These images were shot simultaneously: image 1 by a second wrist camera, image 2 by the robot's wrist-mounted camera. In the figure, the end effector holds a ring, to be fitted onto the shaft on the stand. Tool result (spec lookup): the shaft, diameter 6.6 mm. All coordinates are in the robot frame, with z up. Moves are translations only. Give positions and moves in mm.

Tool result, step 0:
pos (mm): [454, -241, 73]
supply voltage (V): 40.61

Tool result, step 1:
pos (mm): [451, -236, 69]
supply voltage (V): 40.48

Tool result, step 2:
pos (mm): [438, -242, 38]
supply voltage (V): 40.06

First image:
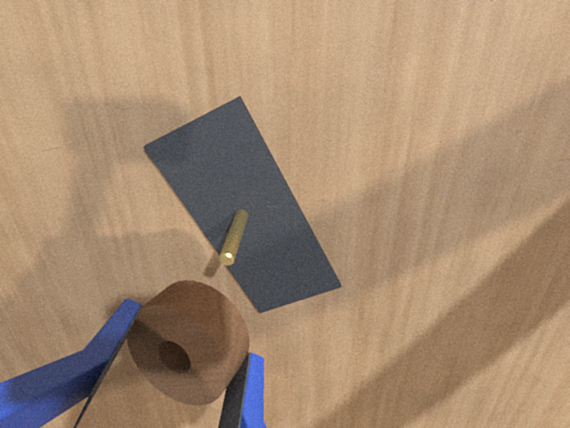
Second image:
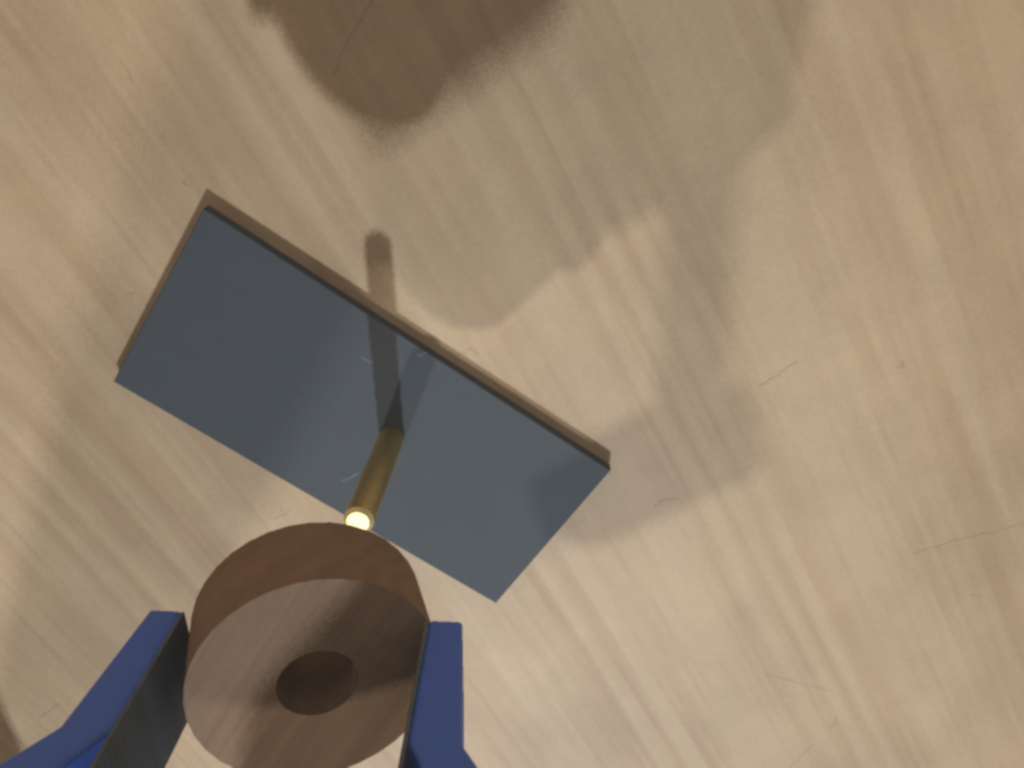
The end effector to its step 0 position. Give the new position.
[454, -241, 73]
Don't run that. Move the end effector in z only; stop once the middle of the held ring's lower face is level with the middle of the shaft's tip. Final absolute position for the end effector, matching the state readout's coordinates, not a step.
[438, -242, 4]
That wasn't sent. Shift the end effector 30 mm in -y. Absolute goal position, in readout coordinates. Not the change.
[438, -272, 38]
